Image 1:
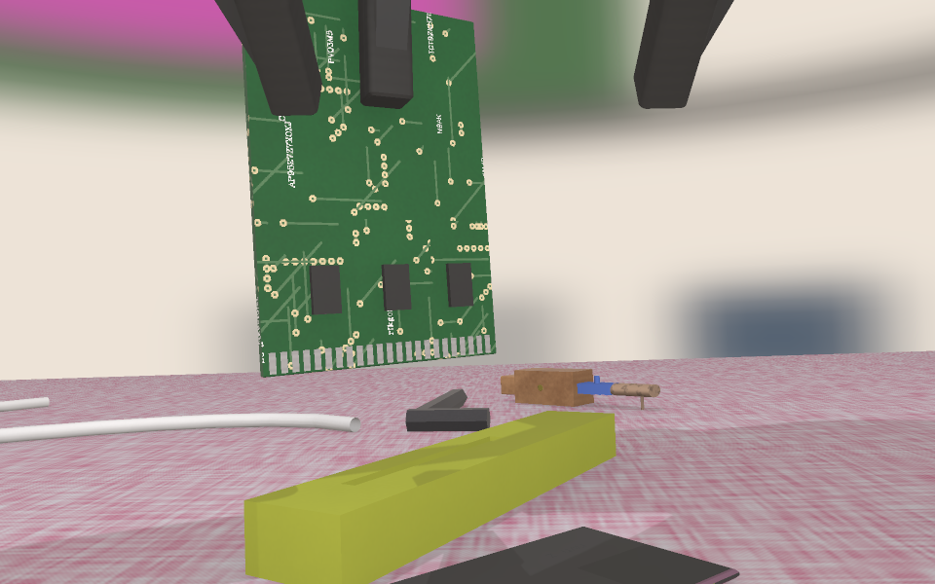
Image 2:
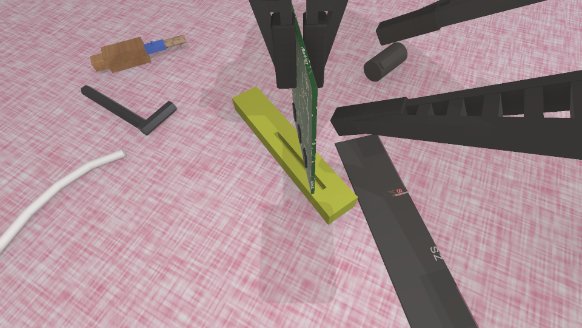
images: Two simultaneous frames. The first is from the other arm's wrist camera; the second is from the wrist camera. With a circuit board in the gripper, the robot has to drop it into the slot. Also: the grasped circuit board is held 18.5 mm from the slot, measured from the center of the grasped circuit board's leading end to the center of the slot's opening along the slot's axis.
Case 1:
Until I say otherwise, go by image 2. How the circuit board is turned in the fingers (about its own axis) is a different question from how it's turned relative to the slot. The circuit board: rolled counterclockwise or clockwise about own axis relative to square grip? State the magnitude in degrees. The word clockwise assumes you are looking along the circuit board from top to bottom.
10° counterclockwise

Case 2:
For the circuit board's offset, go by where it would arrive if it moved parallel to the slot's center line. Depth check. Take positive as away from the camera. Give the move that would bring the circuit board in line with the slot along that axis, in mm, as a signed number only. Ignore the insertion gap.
+9.0

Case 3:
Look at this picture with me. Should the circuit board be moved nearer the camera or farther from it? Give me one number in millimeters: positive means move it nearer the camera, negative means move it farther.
-9.0 mm

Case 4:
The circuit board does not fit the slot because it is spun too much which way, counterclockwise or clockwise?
clockwise

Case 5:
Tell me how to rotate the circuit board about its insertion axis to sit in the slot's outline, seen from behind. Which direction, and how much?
Counterclockwise, 25 degrees

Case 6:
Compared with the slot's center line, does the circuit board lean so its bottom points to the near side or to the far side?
Far side

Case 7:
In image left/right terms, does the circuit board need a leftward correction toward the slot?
Yes

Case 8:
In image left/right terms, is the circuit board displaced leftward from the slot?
No

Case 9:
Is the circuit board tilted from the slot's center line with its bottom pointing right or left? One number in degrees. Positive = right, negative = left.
1
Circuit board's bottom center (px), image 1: [389, 364]
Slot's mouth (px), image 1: [432, 457]
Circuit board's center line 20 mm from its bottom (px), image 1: [382, 257]
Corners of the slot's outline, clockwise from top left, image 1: [340, 483], [489, 436], [502, 437], [354, 485]
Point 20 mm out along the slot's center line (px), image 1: [429, 353]
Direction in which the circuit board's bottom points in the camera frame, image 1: [0.07, 1.00, -0.04]
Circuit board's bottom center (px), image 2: [303, 153]
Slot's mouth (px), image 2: [298, 158]
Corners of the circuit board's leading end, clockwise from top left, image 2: [294, 119], [296, 118], [314, 192], [310, 193]
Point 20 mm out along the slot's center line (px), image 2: [297, 137]
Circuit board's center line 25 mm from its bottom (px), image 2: [302, 122]
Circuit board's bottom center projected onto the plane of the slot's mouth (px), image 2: [303, 171]
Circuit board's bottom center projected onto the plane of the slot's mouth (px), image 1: [392, 464]
